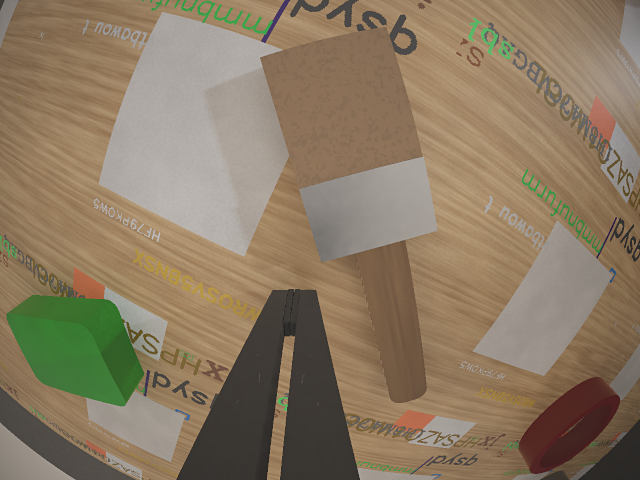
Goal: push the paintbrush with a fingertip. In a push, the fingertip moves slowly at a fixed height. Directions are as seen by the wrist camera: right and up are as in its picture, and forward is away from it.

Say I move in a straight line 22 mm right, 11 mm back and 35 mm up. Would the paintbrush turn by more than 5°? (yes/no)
yes

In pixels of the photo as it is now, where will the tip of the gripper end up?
(353, 202)

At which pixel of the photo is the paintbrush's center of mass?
(373, 224)

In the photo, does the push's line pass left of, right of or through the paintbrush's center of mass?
Left of it

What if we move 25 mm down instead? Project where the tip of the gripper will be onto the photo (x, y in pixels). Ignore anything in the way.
(295, 355)
